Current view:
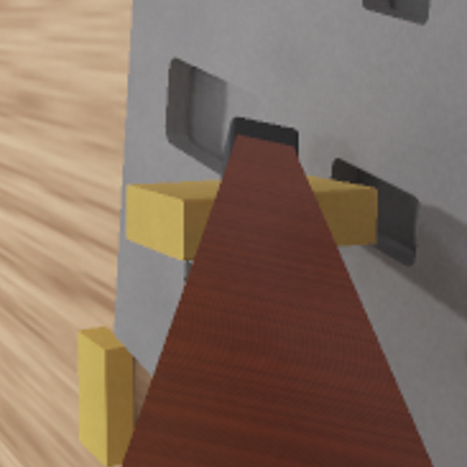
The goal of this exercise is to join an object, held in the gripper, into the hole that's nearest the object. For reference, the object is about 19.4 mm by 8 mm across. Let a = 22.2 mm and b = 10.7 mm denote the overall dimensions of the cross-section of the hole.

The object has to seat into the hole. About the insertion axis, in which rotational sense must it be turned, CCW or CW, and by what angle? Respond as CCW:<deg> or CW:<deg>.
CW:11.7

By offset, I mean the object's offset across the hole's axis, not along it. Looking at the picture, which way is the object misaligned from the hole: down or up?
Up

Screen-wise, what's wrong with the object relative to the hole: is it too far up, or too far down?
It's too far up on the screen.

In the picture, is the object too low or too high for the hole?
It's too high in the picture.

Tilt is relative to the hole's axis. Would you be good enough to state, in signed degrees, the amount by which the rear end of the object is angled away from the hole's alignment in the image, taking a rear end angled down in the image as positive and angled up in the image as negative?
-1.8°

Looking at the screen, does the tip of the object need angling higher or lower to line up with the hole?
Higher

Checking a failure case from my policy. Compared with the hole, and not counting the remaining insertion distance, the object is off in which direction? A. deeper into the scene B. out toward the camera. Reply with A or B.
A

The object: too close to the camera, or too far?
Too far

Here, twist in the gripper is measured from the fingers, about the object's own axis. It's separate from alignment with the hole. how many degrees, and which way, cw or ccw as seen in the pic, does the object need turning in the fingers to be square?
28.1° cw
